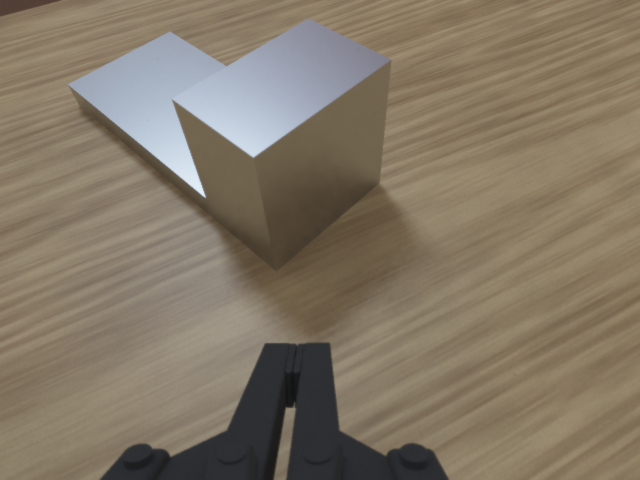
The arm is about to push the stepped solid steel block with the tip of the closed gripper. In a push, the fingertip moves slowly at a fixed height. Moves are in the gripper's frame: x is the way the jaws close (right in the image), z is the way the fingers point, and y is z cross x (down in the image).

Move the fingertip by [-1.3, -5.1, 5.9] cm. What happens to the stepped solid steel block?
It slides along with almost no turn.
